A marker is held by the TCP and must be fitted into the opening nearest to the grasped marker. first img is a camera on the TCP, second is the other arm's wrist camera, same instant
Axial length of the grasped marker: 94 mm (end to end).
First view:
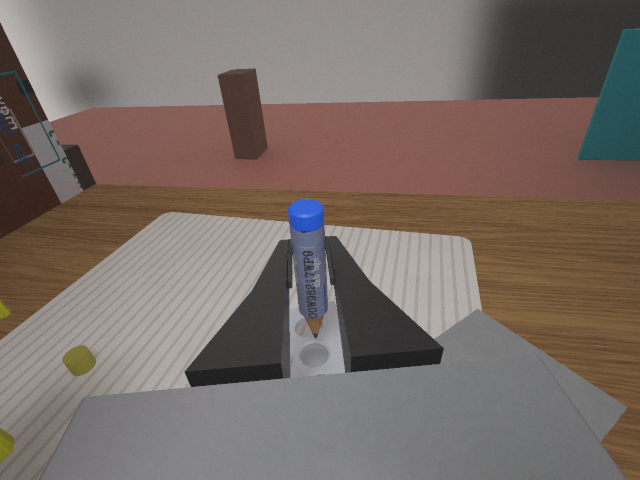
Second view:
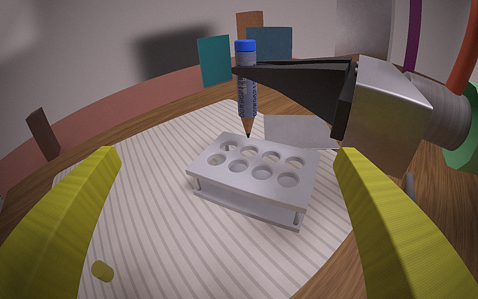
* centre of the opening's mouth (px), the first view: [314, 353]
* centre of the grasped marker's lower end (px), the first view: [315, 337]
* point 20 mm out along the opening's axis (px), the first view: [311, 332]
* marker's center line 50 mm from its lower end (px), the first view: [311, 276]
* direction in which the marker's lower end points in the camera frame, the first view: [0.04, 0.83, 0.56]
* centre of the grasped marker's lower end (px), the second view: [248, 137]
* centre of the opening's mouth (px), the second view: [248, 150]
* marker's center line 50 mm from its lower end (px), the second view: [246, 89]
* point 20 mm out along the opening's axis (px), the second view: [247, 133]
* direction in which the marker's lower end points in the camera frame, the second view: [0.04, 0.81, 0.58]
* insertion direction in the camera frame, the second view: [0.06, 0.80, 0.59]
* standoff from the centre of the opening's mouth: 14.0 mm
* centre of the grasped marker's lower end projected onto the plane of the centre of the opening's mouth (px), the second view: [248, 148]
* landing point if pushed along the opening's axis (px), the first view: [317, 351]

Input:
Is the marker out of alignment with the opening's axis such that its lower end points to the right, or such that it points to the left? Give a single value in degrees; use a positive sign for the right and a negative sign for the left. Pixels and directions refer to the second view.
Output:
-1.1

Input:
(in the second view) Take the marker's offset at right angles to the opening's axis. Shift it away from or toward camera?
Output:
Toward

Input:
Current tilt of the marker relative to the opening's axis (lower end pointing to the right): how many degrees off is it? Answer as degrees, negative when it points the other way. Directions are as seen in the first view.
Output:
-1.2

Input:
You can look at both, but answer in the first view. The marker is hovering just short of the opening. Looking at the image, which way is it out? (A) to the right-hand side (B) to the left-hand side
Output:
A

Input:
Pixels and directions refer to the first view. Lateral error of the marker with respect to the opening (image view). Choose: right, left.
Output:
Right
